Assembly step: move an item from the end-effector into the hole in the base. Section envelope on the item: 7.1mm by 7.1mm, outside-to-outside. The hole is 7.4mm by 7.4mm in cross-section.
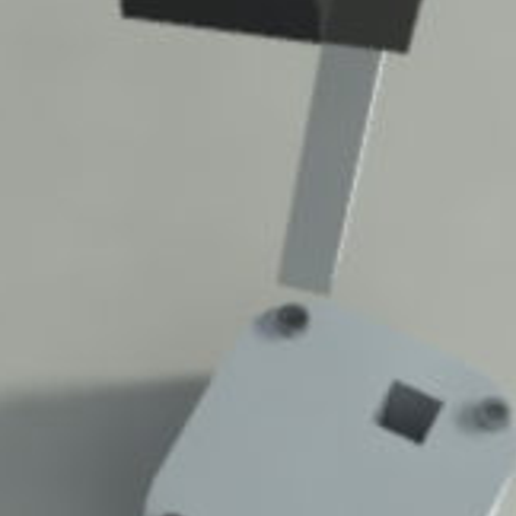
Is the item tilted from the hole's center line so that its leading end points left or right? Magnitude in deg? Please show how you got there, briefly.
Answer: Leading end at (308, 268)
30 mm back along its center line: (333, 145)
If it were straight, that would be at (337, 146)
The difference has a component of 3.9 px left
At about 8.15 px/mm, that's 3.9 / 8.15 = 0.5 mm
Its tail end leans asin(0.5 / 30) = 1° that way, so its leading end points right
Final answer: 1° right
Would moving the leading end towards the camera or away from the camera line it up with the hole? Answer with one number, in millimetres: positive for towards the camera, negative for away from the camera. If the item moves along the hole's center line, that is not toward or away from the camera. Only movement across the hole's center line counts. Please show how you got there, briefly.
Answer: Leading end at (308, 268), hole at (407, 412)
Gap along the axis ≈ 8.9 mm
Pushed straight in, it lands at (300, 301)
Its miss has a component of 80.1 px away from the camera
Scale that way ≈ 6.53 px/mm
Offset = 80.1 / 6.53 = 12.3 mm
Final answer: 12.3
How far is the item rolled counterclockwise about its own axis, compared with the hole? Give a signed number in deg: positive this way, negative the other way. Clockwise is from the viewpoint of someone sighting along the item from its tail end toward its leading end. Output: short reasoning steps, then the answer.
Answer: Across its leading end, its midline runs from (282, 261) to (335, 274)
Matched to the hole, that would run from (284, 257) to (333, 279)
So it's rolled about 13° counterclockwise
Final answer: 13
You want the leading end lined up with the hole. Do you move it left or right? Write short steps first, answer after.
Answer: Leading end at (308, 268), hole at (407, 412)
Gap along the axis ≈ 8.9 mm
Pushed straight in, it lands at (300, 301)
Its miss has a component of 132.5 px left
Scale that way ≈ 7.6 px/mm
Offset = 132.5 / 7.6 = 17.4 mm
Final answer: right
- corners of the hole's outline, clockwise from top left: (393, 378), (445, 402), (421, 446), (370, 421)
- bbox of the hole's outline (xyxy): [370, 378, 445, 446]
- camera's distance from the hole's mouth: 43.7 cm
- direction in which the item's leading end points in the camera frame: [0.04, 0.46, 0.89]
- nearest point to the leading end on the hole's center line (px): (417, 380)
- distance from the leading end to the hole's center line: 21.3 mm
